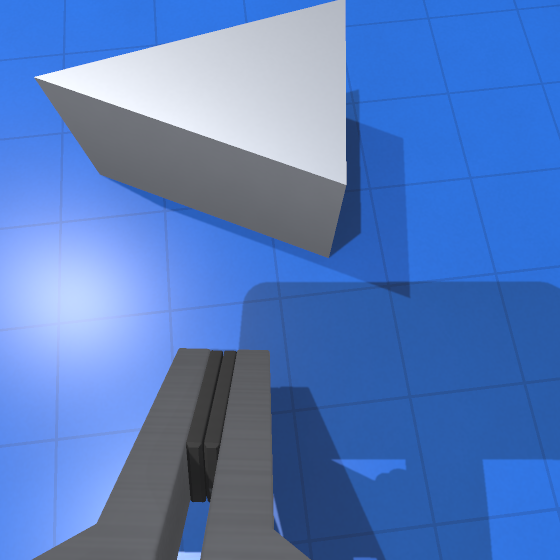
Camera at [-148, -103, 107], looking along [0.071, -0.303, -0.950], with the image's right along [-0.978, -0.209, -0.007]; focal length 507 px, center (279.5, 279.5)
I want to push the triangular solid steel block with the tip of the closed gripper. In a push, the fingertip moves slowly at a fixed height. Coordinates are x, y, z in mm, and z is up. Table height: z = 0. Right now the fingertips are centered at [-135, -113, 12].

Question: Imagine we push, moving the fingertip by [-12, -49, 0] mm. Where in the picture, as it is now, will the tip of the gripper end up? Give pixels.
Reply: [334, 159]

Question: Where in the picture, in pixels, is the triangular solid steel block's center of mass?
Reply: [247, 138]

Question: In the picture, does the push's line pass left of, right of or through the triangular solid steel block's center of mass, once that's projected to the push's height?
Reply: Right of it

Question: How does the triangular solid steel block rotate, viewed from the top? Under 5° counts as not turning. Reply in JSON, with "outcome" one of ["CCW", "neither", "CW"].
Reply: {"outcome": "CCW"}
